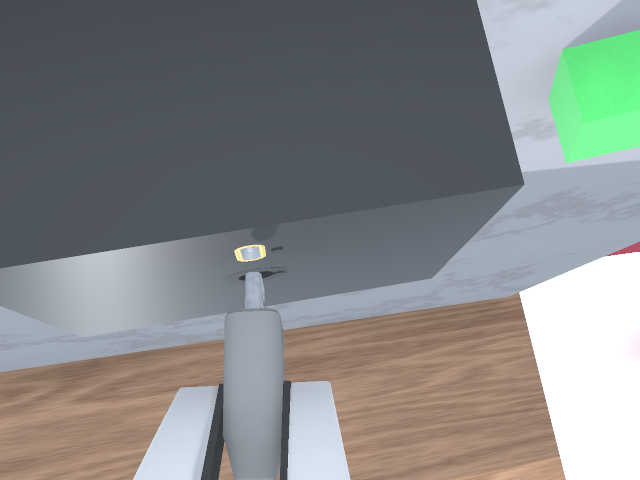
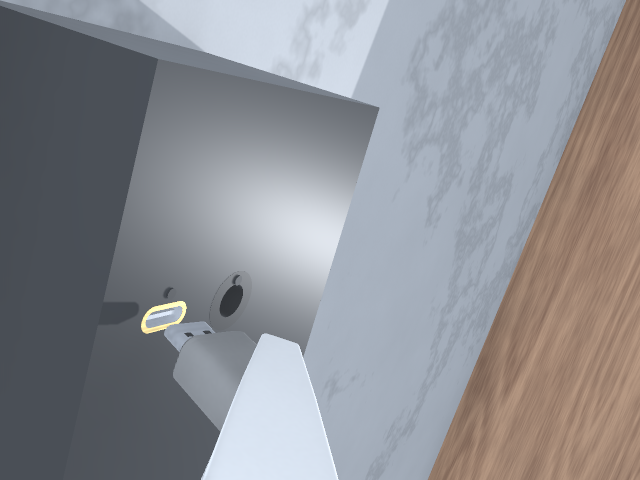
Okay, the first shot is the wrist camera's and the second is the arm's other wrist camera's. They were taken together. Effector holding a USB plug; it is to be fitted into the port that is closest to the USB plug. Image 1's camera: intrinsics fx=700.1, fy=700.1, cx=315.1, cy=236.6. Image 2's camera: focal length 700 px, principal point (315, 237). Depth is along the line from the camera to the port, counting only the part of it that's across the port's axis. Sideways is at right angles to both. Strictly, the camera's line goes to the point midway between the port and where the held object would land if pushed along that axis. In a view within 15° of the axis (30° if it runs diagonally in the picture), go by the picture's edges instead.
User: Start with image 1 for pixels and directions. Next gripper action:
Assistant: Tilt the USB plug's rear end 7.9° right and 12.8° farther from the camera, pivoting on its tip. Then push it straight in.
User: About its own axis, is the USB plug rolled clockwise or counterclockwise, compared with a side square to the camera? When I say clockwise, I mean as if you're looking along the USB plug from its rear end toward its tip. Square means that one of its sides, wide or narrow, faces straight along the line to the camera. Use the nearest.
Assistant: counterclockwise
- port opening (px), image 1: (250, 253)
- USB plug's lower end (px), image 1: (255, 281)
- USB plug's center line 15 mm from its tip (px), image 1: (255, 373)
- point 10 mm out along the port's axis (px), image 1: (260, 314)
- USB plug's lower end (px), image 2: (184, 328)
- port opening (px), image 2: (164, 316)
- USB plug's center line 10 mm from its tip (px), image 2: (219, 364)
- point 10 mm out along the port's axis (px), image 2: (209, 342)
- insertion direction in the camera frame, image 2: [-0.82, -0.36, 0.45]
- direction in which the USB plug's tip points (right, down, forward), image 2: [-0.64, -0.48, 0.59]
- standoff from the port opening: 4.7 mm
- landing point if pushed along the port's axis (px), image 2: (164, 316)
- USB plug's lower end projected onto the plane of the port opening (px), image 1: (250, 253)
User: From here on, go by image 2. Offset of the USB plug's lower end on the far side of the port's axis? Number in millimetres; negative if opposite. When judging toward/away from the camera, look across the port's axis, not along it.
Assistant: 0.0
